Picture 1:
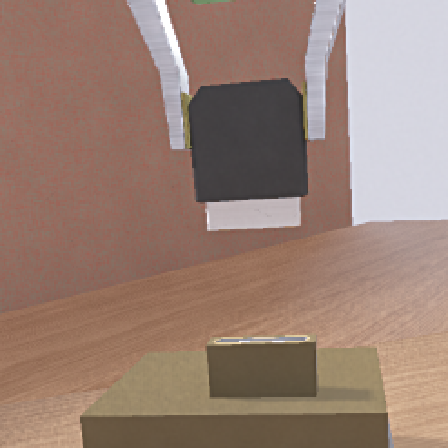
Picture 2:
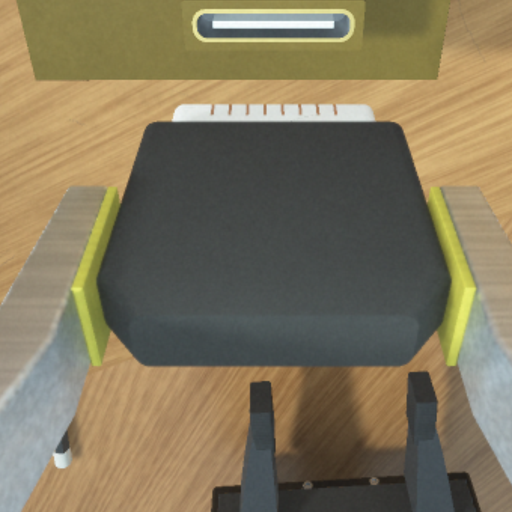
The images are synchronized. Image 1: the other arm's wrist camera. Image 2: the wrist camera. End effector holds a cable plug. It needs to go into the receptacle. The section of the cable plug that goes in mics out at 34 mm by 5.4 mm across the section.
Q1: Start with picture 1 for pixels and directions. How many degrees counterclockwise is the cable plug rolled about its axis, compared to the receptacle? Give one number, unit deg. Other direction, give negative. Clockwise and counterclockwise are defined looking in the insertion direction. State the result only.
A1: 0.0

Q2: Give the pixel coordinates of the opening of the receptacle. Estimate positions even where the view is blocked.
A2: (261, 339)

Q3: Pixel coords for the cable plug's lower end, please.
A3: (254, 228)

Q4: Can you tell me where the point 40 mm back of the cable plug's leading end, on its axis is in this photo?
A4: (246, 113)

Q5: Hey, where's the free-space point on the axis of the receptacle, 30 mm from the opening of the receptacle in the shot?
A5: (256, 260)

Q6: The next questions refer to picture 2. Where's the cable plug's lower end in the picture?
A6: (273, 117)

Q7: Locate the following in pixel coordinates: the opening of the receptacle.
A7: (273, 25)

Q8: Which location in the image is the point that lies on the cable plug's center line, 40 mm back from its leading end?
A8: (273, 279)

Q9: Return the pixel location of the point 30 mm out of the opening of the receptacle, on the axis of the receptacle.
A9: (273, 86)

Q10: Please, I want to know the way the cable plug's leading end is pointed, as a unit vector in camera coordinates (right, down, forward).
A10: [0.00, -0.59, 0.81]

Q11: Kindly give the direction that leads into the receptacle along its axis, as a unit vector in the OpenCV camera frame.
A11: [0.00, -0.59, 0.81]

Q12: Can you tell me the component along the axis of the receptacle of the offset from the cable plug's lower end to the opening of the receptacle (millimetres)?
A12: 42 mm

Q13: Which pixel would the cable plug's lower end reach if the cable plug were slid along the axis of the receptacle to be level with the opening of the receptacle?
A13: (273, 26)

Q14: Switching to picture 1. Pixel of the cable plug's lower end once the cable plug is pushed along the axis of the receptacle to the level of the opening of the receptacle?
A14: (261, 339)

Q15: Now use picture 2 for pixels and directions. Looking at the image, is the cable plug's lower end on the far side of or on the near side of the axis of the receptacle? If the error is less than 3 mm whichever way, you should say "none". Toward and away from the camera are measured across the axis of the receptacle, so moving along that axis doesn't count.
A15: none
